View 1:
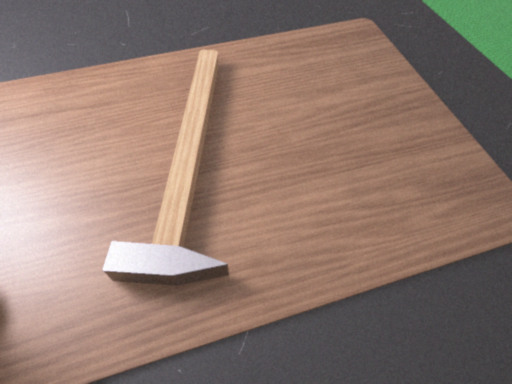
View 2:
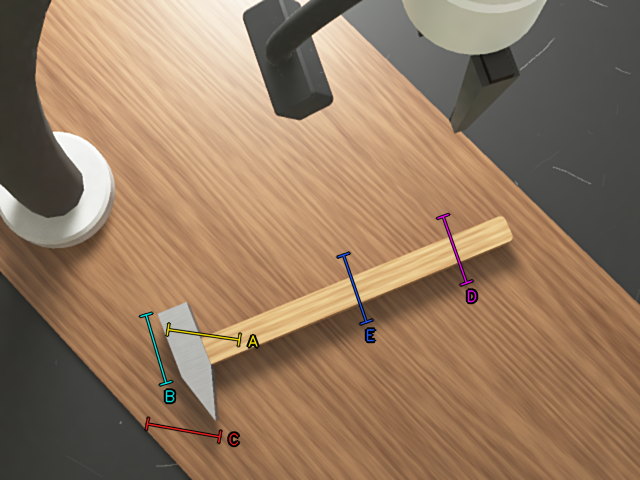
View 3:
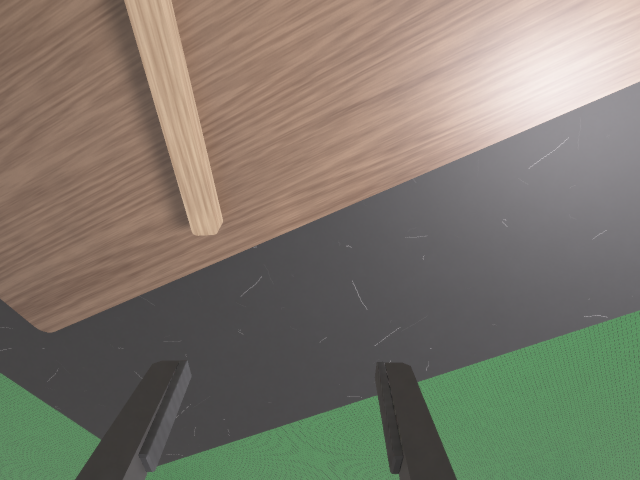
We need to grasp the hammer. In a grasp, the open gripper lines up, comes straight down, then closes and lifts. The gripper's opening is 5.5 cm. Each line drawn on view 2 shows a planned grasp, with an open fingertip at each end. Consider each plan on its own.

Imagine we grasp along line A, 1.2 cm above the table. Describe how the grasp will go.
A finger hits the hammer on the way in.

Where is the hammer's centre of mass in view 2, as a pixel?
(217, 343)

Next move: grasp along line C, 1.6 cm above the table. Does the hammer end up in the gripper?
No.
